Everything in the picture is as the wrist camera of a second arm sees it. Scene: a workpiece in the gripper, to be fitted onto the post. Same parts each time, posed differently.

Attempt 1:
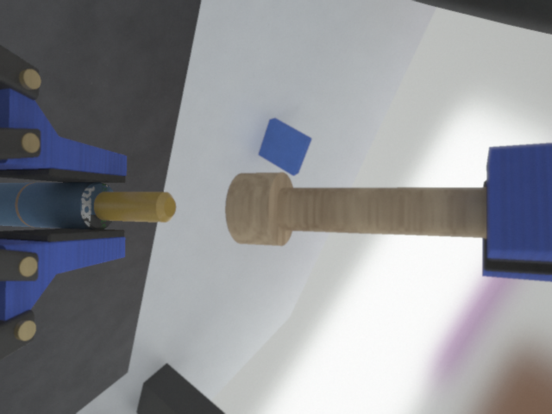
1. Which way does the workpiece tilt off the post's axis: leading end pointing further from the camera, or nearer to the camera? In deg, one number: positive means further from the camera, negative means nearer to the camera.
0
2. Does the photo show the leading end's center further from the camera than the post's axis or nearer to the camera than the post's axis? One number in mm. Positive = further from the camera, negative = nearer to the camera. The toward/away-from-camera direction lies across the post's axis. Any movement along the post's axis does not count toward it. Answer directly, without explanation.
0.0

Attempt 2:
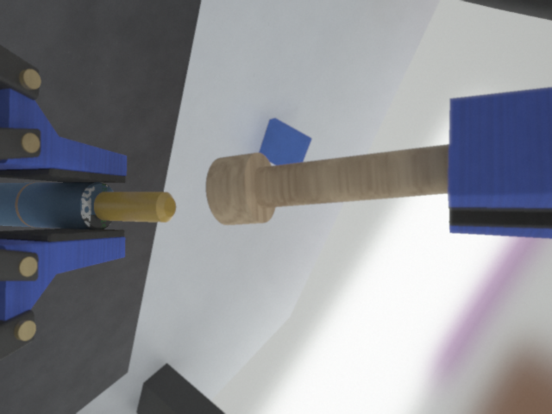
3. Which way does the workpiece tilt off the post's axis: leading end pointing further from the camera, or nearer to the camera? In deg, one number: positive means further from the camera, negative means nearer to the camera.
+3
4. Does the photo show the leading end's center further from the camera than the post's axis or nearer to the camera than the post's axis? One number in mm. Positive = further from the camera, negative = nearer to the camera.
+2.9

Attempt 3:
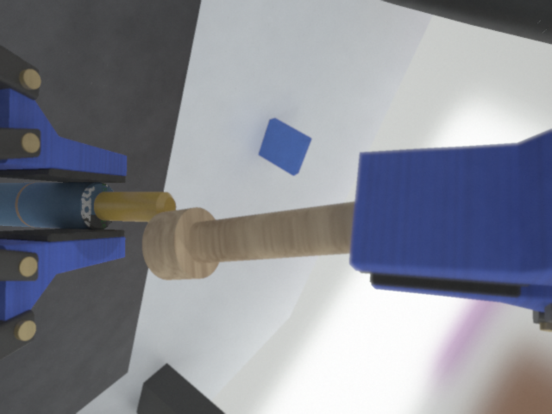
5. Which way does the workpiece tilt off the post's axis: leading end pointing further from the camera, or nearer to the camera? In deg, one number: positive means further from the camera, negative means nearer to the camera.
+9
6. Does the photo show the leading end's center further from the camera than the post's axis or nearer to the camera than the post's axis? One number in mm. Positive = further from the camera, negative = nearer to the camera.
-2.8

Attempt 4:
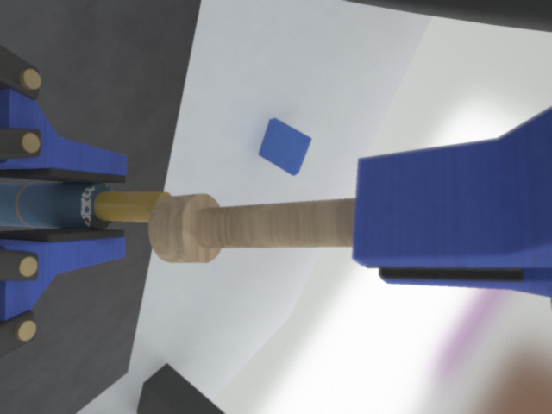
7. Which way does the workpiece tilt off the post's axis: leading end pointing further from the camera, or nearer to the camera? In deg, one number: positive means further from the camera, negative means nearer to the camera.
+6
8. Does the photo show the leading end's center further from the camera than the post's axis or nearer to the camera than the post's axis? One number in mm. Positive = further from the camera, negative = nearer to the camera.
-0.5

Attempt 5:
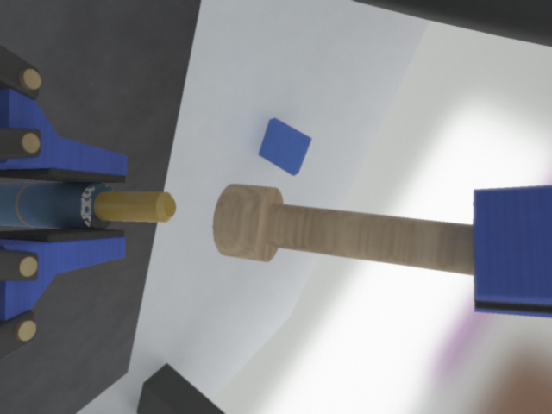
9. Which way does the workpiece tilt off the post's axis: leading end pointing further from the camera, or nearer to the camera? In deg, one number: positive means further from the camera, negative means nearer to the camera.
-3
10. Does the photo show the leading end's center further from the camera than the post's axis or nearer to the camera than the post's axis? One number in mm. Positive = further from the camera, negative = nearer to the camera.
-3.4

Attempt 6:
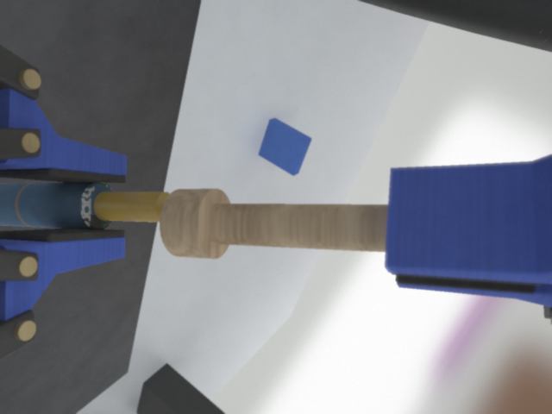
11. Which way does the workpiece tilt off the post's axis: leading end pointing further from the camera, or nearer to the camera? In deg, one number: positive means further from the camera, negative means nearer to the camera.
0
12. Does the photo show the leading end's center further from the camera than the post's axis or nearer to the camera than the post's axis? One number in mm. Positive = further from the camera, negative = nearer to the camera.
-1.6

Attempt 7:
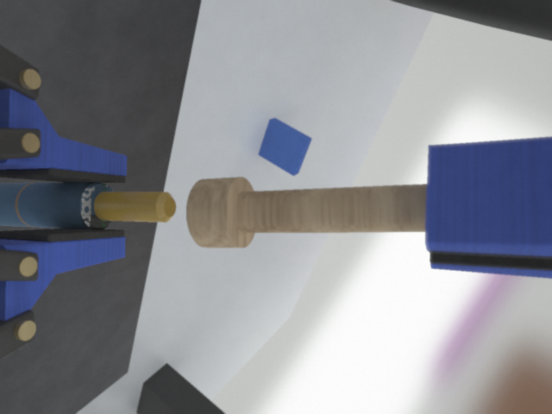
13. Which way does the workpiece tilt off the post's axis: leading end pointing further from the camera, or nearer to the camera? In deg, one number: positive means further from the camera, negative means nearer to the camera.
-1
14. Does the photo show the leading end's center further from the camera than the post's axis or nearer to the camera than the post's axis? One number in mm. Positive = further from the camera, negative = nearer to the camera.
-0.6

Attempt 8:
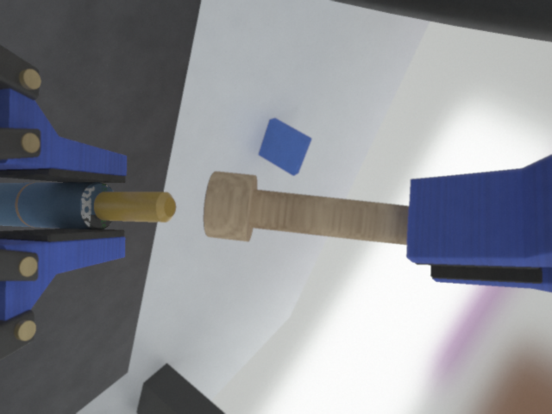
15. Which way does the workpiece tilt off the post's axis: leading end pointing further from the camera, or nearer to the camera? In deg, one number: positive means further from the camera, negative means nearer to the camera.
-19
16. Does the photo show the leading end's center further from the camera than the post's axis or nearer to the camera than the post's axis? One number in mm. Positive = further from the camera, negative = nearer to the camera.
+3.4
